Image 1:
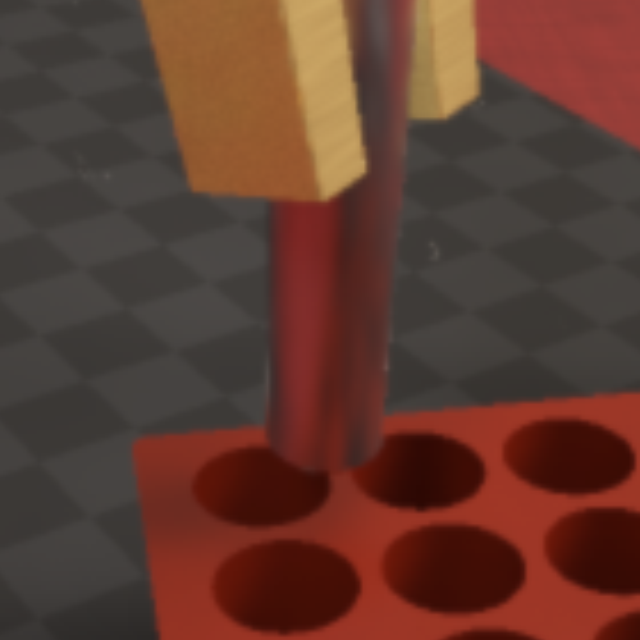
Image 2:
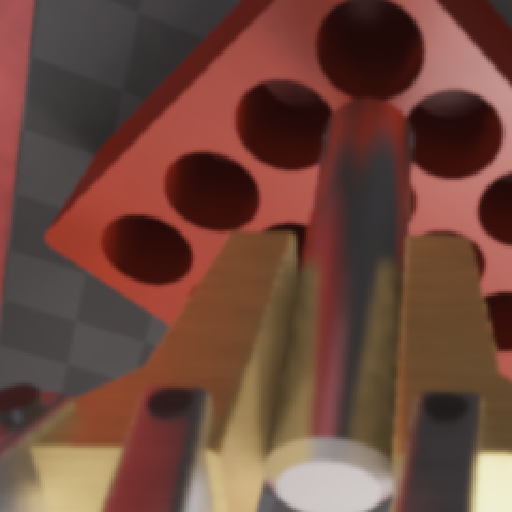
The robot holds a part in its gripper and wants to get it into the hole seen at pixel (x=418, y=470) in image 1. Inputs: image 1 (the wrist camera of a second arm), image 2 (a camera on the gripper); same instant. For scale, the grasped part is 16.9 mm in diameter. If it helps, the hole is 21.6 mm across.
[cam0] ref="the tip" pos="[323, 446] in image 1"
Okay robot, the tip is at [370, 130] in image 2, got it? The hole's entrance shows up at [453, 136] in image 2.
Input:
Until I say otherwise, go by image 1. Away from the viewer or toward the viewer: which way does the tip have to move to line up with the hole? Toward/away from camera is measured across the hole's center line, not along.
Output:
away
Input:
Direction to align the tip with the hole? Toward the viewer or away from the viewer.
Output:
away
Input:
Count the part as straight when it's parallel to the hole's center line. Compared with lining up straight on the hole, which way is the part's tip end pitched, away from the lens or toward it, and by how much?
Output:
Away from the lens, 2°
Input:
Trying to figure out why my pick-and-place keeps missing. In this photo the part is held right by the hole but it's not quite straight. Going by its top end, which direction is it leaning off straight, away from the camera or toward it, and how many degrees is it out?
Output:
Toward the camera, 2°
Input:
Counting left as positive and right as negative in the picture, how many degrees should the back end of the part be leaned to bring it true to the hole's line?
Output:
3°
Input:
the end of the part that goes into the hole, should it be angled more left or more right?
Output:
right
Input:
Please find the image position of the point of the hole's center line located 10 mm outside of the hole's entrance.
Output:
[420, 412]
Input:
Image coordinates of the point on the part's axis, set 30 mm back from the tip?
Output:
[332, 247]
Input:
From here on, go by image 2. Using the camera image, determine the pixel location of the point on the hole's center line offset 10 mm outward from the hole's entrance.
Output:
[453, 161]
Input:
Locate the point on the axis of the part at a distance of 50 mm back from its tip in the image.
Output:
[349, 317]
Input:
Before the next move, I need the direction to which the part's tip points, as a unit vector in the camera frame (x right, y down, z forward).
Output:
[0.02, -0.72, 0.70]
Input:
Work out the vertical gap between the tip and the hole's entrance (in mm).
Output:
10.6 mm
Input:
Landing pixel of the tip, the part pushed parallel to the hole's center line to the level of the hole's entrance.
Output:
[373, 105]
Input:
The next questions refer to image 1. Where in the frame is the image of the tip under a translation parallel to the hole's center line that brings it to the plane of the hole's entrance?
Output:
[324, 508]
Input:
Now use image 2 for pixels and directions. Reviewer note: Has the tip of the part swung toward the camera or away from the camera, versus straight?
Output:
The tip has swung 4° toward the camera.
